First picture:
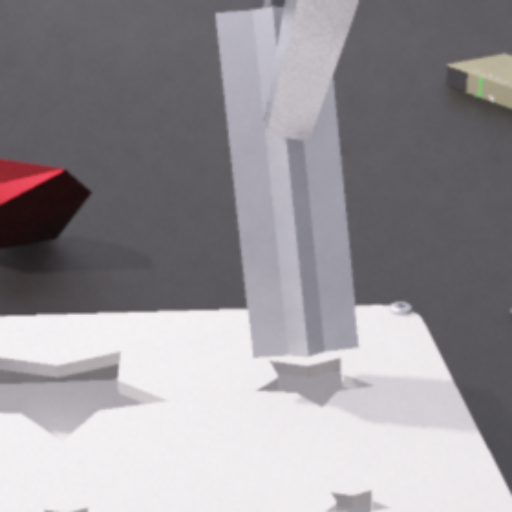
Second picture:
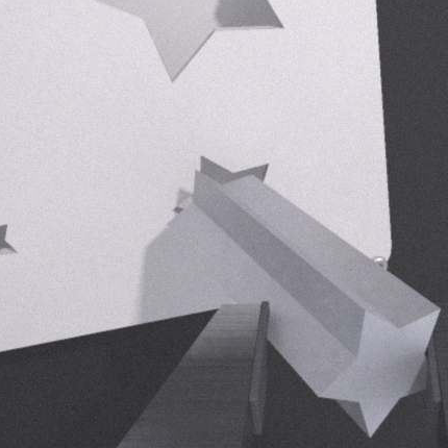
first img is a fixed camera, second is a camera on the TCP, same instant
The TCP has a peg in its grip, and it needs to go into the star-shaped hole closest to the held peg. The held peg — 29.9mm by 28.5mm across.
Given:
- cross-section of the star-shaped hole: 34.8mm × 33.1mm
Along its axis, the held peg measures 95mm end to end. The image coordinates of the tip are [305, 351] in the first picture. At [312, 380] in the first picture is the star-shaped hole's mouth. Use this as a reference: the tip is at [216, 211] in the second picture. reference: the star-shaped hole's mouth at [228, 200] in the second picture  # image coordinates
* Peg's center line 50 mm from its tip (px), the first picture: [287, 174]
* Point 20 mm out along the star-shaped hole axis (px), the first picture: [313, 316]
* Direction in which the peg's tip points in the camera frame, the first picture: [0.07, 0.98, 0.18]
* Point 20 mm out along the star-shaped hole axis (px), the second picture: [232, 231]
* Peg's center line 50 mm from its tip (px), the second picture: [288, 277]
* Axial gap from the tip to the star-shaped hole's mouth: 11.1 mm
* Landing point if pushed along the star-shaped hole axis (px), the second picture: [214, 195]
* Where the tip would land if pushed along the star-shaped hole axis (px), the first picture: [304, 386]
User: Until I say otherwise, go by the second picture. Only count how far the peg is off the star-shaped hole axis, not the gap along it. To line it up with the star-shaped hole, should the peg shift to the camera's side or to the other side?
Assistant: the other side
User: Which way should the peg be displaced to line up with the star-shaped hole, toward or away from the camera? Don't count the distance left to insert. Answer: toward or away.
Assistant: away
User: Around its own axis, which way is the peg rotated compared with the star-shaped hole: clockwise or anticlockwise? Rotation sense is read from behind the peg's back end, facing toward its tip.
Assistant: Clockwise
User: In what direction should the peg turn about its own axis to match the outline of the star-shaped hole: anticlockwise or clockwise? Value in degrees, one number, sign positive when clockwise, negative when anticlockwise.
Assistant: -5
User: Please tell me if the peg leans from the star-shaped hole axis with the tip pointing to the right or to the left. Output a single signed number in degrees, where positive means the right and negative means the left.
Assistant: -18
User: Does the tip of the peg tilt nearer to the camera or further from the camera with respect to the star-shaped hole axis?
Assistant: Further
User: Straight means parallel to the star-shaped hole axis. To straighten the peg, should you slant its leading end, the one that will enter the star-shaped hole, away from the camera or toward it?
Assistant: toward
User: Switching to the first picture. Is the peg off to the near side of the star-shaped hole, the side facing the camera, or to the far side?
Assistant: near
